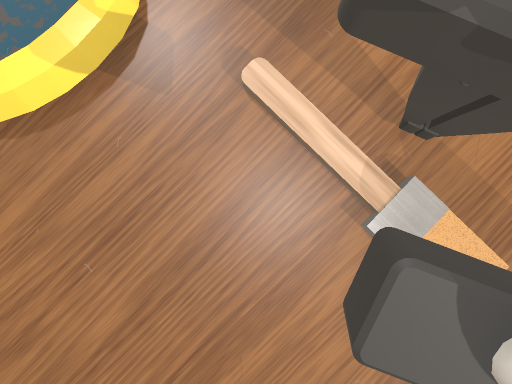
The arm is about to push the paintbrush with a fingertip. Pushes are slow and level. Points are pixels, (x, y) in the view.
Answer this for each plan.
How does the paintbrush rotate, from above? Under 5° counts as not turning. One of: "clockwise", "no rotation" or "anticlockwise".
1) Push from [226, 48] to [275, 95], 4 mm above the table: no rotation
